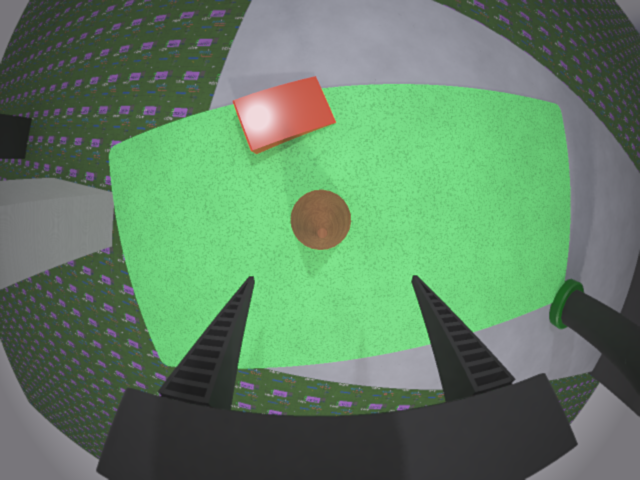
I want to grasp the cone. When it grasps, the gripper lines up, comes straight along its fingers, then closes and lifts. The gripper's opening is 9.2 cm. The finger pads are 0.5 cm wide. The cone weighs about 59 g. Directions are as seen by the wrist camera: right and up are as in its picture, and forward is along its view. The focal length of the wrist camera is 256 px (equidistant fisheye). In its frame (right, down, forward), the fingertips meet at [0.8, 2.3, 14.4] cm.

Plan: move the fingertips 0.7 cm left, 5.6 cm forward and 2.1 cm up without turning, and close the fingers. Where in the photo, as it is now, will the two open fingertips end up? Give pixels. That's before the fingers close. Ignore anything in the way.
[264, 242] and [380, 242]

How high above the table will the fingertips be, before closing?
7.1 cm

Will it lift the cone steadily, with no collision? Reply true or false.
false
